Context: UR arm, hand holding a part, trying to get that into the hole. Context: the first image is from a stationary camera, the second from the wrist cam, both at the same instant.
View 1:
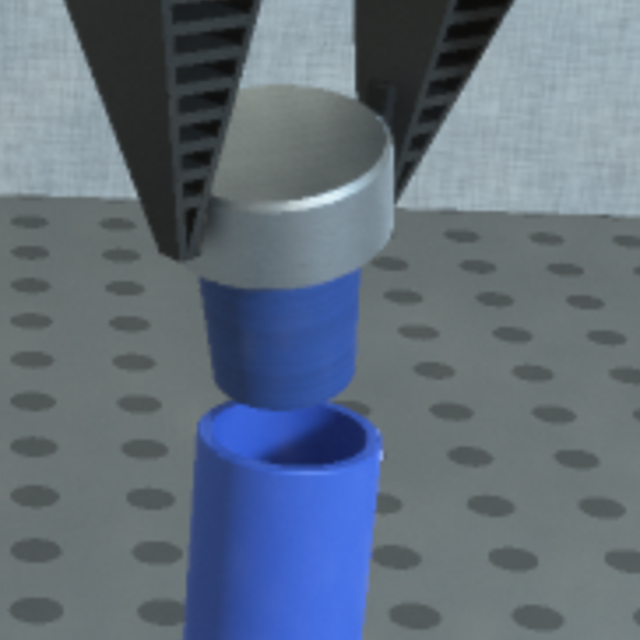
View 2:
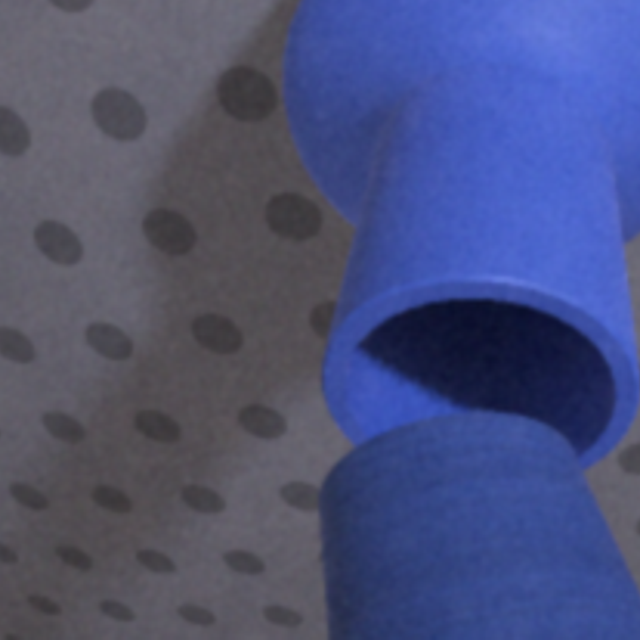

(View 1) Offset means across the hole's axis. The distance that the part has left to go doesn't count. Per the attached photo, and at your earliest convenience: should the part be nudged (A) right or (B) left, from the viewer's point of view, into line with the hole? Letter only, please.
A
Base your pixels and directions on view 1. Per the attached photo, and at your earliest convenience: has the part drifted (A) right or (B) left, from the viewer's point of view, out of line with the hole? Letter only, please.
B
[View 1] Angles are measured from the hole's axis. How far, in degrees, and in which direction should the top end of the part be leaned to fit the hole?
6° to the right
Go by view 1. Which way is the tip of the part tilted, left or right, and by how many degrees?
Right, 6 degrees
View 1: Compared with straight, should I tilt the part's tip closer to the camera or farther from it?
Closer to the camera.
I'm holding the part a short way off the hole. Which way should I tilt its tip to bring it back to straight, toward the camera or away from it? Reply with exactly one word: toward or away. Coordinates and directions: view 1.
toward
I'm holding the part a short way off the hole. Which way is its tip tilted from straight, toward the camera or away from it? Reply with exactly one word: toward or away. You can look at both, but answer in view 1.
away
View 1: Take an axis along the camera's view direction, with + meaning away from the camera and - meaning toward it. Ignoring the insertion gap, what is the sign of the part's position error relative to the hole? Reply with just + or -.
+
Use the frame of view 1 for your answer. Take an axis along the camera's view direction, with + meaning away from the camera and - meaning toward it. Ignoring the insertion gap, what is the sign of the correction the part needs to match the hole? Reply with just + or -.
-
